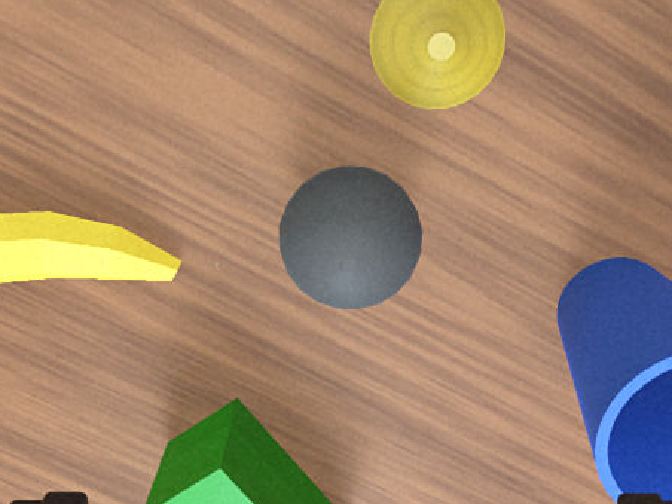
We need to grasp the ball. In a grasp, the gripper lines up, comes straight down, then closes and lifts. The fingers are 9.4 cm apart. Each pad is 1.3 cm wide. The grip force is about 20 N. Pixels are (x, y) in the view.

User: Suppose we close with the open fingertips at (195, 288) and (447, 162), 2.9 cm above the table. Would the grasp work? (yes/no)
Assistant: yes
